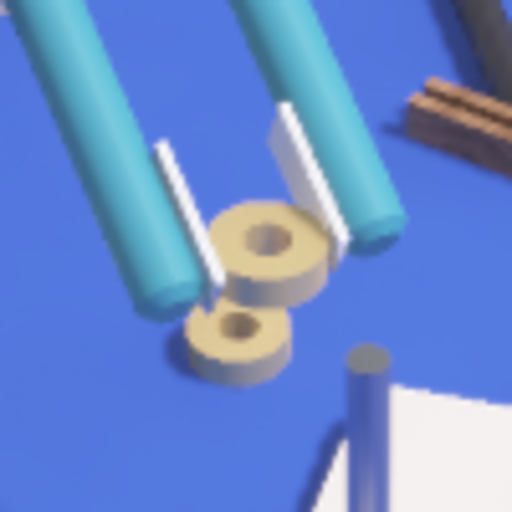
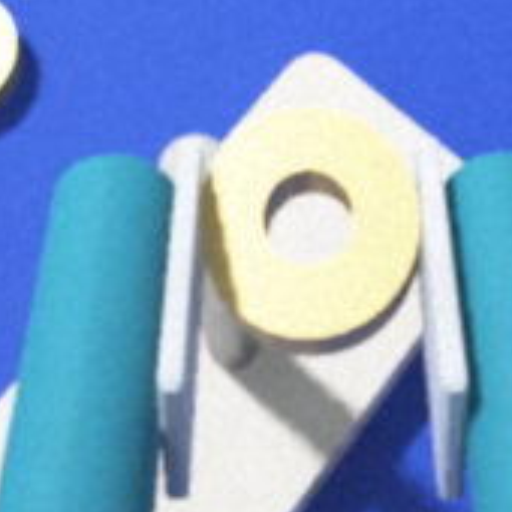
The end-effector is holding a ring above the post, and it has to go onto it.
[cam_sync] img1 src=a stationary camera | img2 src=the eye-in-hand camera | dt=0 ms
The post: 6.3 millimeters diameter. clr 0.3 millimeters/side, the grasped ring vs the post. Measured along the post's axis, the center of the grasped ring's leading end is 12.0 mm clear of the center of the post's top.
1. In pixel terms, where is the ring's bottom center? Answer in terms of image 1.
x=266, y=272
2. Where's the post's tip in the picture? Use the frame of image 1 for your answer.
x=367, y=359
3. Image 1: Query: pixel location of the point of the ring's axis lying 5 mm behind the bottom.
x=266, y=243
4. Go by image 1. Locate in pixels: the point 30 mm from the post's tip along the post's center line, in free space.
x=366, y=187
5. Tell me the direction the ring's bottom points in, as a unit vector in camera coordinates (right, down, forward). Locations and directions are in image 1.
[0.02, 0.76, 0.65]
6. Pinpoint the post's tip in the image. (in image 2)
x=194, y=170
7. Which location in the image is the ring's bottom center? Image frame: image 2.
x=312, y=239
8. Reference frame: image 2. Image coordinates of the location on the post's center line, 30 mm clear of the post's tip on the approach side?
x=161, y=25
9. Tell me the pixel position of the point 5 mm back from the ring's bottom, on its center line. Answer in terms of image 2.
x=308, y=219
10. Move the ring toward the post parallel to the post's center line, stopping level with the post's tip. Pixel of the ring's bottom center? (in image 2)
x=315, y=284
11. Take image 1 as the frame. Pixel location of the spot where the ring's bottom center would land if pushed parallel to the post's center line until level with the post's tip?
x=268, y=339
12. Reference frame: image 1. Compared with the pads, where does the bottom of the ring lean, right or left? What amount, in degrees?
Hard to tell from this view: somewhere between 12° left and 18° right. A closer look or another angle would help.
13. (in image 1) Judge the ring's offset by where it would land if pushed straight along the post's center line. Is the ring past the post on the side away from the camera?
Yes
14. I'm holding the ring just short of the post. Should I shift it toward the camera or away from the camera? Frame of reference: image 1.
I should shift it toward the camera.
